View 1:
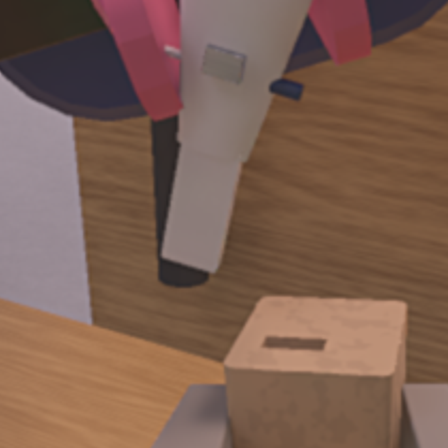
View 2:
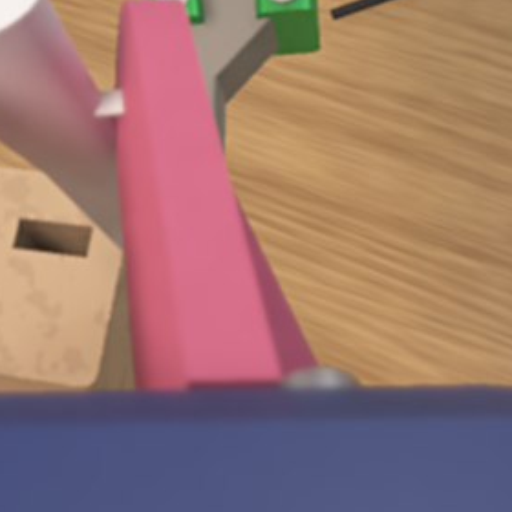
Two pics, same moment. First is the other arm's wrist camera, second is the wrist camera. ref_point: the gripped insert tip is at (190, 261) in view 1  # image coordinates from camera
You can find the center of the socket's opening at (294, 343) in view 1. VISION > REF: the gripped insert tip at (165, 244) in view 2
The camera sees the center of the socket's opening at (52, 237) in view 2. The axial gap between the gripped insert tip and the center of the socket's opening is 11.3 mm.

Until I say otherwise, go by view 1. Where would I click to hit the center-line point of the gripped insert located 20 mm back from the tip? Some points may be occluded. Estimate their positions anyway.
(215, 135)

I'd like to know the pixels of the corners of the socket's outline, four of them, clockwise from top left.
(266, 335), (327, 338), (323, 351), (259, 347)

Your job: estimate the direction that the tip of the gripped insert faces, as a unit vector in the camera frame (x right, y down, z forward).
[-0.26, 0.82, 0.52]

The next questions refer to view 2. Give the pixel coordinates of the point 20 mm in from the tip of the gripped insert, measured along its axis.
(83, 157)

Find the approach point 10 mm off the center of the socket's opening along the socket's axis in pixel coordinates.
(35, 202)

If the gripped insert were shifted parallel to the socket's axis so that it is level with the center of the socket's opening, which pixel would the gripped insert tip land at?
(177, 283)

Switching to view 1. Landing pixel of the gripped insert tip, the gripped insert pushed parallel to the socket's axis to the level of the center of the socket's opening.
(197, 327)

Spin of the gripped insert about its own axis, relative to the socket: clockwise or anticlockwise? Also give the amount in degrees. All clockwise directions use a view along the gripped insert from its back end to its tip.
2.2° anticlockwise

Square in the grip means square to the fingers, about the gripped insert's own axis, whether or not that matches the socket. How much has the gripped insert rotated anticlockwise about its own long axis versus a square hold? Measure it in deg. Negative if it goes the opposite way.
-14.8

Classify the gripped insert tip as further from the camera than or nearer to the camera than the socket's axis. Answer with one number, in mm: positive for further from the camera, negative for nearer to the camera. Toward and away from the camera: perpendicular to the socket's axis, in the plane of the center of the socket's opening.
+8

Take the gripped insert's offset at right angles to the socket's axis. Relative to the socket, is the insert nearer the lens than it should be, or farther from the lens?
Farther

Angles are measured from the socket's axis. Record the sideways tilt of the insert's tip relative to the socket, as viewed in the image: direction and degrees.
Left, 16.1°

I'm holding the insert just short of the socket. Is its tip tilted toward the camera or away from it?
Away from the camera.

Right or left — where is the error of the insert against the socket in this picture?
Left

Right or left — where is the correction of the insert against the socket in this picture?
Right
